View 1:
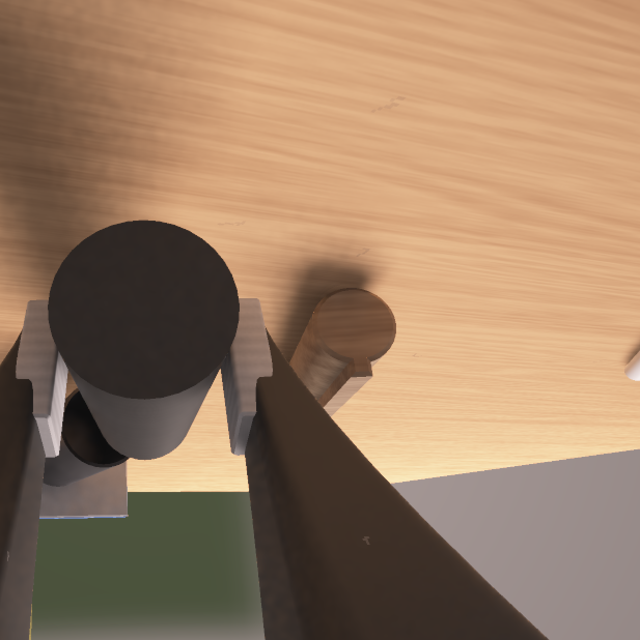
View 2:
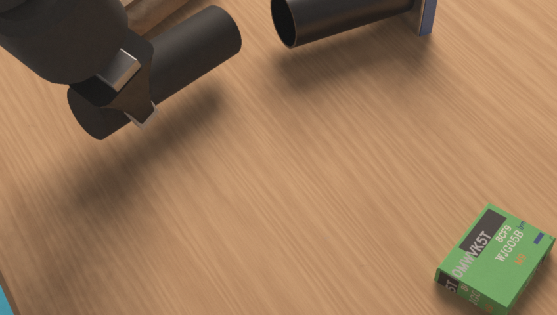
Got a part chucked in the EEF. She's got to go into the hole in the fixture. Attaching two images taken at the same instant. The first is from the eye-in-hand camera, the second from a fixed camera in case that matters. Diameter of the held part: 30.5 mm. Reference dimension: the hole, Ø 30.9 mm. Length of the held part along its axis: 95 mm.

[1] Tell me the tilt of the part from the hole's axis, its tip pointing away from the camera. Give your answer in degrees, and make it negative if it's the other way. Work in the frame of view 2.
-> +17
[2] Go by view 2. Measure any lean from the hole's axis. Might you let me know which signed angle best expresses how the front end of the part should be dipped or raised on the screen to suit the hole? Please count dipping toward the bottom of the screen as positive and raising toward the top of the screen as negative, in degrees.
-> +12°
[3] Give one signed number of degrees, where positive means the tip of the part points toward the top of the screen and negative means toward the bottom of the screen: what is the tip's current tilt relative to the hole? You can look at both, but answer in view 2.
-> 12
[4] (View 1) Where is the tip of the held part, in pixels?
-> (144, 412)
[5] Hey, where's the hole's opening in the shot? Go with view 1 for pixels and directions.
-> (103, 423)
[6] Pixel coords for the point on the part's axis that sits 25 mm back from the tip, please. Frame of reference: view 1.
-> (144, 396)
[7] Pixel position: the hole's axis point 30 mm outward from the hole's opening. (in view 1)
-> (128, 406)
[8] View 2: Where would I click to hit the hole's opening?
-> (283, 20)
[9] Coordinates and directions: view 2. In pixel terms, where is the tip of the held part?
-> (222, 30)
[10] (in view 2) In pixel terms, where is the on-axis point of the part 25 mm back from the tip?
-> (189, 50)
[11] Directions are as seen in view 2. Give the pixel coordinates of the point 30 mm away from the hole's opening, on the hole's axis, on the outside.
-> (235, 34)
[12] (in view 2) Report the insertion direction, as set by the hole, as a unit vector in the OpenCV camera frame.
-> [0.89, -0.32, 0.31]
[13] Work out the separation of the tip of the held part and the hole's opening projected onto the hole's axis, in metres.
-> 0.0365
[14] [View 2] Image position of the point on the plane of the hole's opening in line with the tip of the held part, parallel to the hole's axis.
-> (280, 12)
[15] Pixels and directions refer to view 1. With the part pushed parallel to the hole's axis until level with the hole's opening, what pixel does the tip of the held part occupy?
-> (110, 432)
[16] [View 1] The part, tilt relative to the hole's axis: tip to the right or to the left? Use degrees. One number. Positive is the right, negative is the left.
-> +21
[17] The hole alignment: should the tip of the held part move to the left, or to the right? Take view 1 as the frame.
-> Left
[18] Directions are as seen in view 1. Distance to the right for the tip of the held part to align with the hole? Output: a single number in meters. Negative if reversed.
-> -0.0032
